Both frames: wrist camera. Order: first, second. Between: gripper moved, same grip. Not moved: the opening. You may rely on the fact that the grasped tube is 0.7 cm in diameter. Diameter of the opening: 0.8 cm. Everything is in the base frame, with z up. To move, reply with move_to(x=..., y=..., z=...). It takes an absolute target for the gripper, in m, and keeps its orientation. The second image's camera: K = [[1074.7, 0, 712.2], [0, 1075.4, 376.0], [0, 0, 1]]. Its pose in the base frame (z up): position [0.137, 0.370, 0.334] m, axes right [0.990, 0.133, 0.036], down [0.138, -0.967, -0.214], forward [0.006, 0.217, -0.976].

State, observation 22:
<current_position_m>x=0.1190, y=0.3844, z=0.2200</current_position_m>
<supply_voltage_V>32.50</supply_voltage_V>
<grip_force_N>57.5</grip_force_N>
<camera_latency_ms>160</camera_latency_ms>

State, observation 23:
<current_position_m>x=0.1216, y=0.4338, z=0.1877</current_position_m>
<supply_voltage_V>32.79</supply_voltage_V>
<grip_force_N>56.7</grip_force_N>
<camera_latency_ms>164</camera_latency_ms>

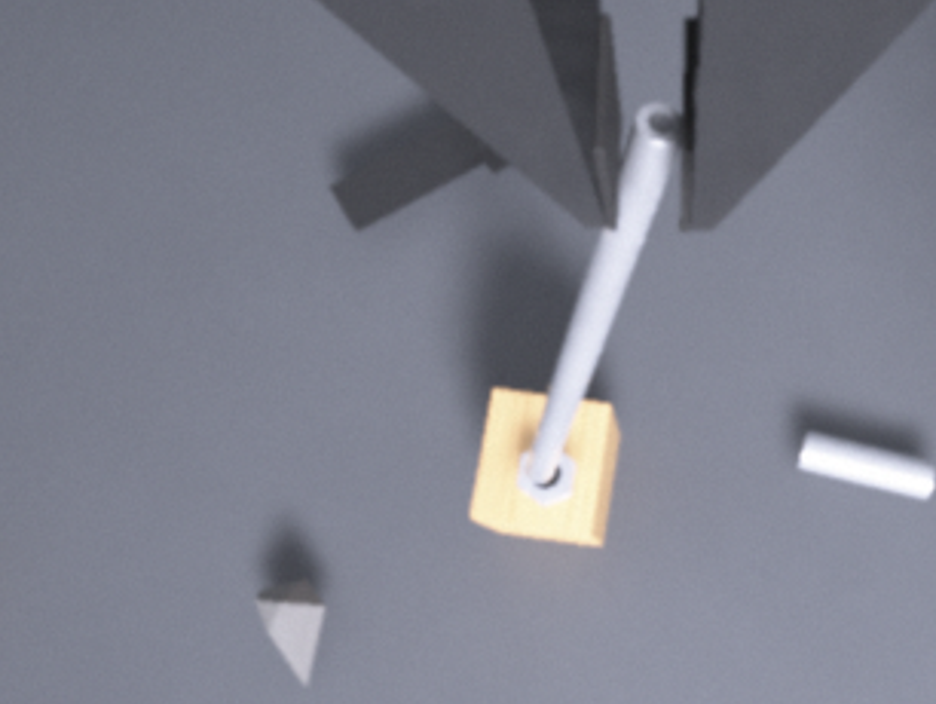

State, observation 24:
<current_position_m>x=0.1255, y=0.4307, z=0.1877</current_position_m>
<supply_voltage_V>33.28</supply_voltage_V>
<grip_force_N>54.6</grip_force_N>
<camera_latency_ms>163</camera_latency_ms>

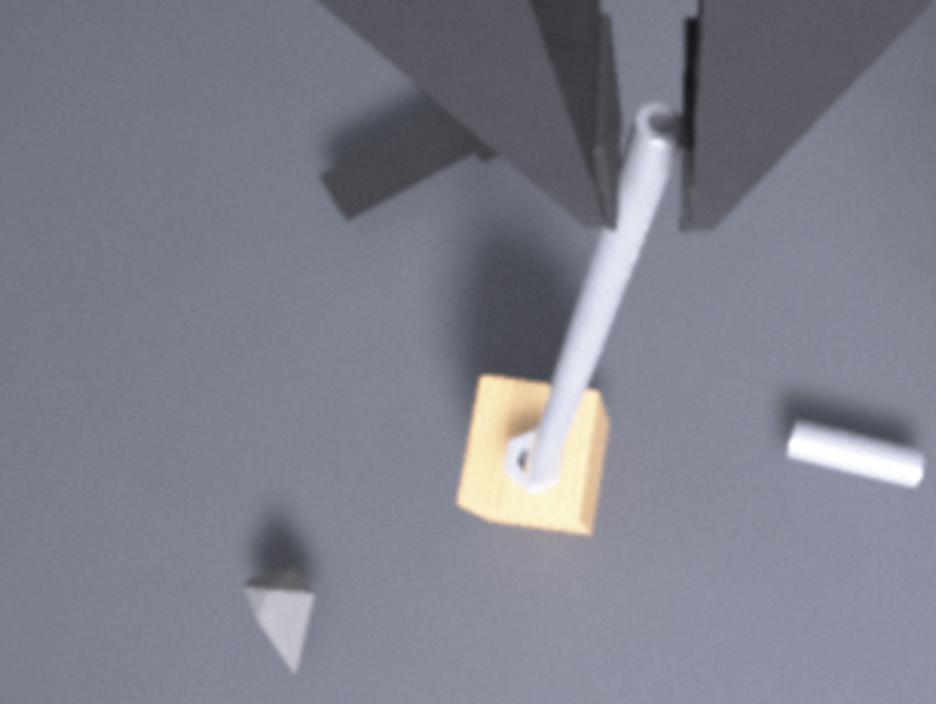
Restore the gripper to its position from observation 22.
move_to(x=0.1190, y=0.3844, z=0.2200)

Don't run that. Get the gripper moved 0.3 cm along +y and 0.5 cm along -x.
move_to(x=0.1205, y=0.4337, z=0.1877)
